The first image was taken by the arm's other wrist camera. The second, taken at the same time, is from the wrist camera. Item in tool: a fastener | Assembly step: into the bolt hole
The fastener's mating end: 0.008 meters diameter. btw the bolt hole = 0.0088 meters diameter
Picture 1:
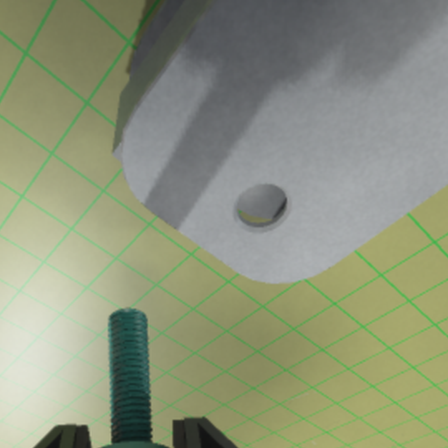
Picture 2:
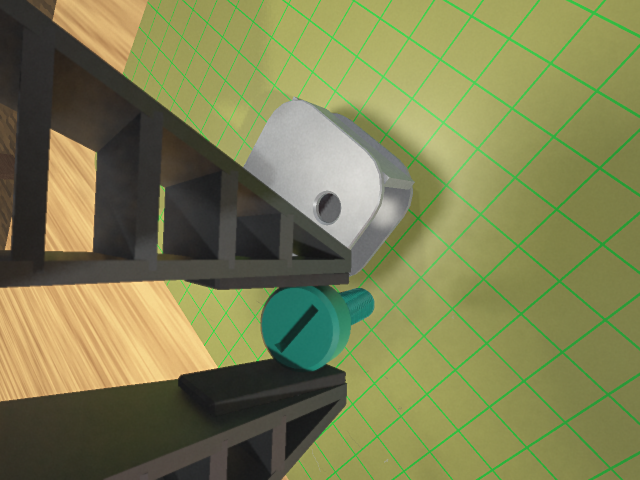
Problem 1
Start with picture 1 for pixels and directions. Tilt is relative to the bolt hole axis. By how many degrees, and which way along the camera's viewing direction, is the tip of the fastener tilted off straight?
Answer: 11.6° toward the camera
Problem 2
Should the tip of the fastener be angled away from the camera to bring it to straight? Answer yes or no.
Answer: yes
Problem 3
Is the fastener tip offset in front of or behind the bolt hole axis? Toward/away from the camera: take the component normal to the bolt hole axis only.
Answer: Behind
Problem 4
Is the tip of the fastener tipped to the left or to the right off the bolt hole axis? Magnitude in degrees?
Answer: Left, 5.1°
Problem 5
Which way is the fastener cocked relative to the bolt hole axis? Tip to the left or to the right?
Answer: Left
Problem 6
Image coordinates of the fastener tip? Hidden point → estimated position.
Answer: (127, 318)
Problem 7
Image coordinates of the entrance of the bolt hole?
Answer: (261, 209)
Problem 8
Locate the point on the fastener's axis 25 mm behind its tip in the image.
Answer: (131, 436)
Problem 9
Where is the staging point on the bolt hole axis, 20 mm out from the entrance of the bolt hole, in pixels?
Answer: (266, 292)
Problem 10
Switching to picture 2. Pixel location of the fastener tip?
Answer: (360, 303)
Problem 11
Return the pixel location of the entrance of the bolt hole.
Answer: (326, 208)
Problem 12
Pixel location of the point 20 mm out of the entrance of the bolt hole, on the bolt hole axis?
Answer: (281, 207)
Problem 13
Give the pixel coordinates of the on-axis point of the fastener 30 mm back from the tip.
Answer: (308, 323)
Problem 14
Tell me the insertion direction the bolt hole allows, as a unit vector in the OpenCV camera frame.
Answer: [0.58, -0.06, 0.81]
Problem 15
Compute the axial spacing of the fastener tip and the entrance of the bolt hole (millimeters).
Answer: 10 mm
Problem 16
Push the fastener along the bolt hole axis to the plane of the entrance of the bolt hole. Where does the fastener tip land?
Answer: (378, 296)
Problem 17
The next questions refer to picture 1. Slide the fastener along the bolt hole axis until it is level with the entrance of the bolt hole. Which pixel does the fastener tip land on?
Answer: (131, 281)
